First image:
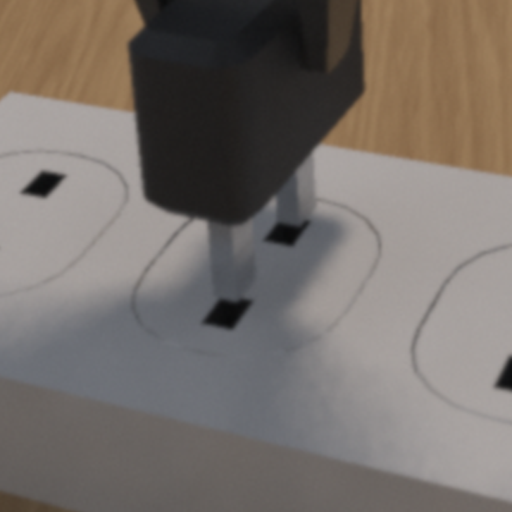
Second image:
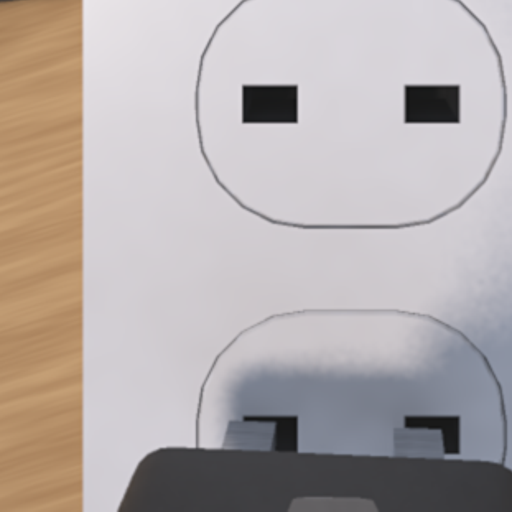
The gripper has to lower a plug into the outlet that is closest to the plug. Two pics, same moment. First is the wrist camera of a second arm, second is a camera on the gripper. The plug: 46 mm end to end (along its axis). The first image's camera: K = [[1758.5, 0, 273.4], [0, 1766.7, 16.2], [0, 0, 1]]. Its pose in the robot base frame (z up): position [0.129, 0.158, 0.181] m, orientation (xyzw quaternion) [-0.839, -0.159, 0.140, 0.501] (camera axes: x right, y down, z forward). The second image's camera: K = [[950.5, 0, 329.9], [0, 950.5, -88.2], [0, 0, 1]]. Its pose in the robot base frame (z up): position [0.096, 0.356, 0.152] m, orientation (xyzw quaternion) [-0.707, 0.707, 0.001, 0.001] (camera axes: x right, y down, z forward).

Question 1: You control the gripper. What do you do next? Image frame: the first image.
Tilt the plug's back end 2.2° closer to the camera, pivoting on its tip. Move the plug 0.16 cm left and 0.18 cm closer to the camera. Then push it straight in.
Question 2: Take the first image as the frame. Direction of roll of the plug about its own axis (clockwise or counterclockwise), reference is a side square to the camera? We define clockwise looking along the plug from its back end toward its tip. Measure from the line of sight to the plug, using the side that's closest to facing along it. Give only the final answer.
Clockwise
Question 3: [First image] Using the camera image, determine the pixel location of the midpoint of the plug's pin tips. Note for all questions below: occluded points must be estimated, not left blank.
(267, 252)
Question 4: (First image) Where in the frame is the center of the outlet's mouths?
(258, 270)
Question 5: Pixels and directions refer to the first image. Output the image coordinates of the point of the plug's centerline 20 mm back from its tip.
(259, 138)
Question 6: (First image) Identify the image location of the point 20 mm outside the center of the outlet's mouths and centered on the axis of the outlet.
(247, 159)
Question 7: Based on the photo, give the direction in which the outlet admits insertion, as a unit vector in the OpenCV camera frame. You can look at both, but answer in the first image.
[0.08, 0.89, 0.46]
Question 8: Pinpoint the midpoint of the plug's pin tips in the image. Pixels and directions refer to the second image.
(334, 438)
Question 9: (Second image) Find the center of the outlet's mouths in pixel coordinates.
(351, 434)
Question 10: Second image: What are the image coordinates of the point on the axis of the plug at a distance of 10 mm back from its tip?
(330, 482)
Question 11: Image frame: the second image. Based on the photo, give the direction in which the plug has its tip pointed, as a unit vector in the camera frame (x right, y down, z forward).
[0.05, 0.00, 1.00]
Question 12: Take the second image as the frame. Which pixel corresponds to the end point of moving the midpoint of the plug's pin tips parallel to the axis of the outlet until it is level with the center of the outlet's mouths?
(334, 430)
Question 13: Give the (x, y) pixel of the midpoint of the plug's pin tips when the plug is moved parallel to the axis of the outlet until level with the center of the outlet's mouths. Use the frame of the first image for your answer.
(268, 262)
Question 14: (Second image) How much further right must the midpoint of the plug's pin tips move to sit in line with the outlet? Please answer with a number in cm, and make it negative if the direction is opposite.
+0.23
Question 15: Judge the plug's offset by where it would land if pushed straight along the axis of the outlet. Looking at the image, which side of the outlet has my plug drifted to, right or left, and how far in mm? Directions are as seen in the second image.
Left, 2.3 mm
